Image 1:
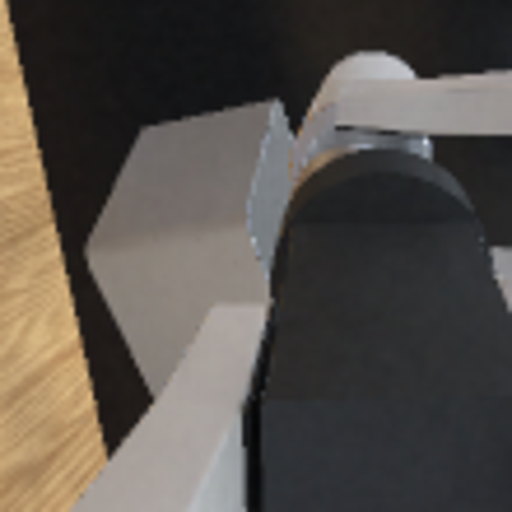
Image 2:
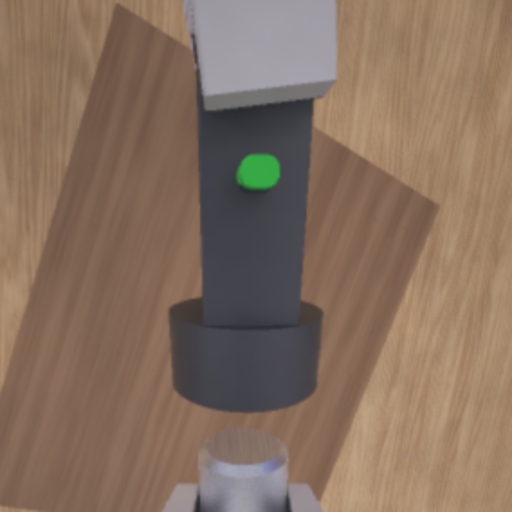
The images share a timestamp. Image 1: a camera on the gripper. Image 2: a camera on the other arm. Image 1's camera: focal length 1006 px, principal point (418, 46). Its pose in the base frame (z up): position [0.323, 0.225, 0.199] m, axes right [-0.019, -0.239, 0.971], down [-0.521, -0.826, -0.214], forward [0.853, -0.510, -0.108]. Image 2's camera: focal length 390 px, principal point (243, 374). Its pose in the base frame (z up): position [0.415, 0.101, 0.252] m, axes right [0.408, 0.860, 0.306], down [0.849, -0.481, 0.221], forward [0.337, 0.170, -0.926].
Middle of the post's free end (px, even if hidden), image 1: (352, 211)
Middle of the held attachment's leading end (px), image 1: (379, 246)
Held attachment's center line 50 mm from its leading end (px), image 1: (394, 384)
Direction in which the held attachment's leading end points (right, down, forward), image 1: [-0.07, -0.12, 0.99]
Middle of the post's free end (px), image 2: (243, 444)
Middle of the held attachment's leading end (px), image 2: (244, 379)
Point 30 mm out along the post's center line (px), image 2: (244, 332)
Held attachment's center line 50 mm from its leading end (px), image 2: (248, 129)
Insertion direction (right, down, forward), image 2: [-0.01, 0.94, 0.33]
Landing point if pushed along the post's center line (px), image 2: (244, 455)
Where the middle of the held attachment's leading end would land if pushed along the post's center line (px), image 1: (382, 212)

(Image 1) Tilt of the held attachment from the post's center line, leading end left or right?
Left

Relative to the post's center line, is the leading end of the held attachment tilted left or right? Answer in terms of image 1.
Left

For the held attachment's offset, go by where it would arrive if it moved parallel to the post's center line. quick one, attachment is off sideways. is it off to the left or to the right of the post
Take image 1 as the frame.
to the right

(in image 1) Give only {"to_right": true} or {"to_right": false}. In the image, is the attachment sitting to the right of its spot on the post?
{"to_right": true}

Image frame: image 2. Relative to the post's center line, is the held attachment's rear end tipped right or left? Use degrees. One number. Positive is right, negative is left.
0
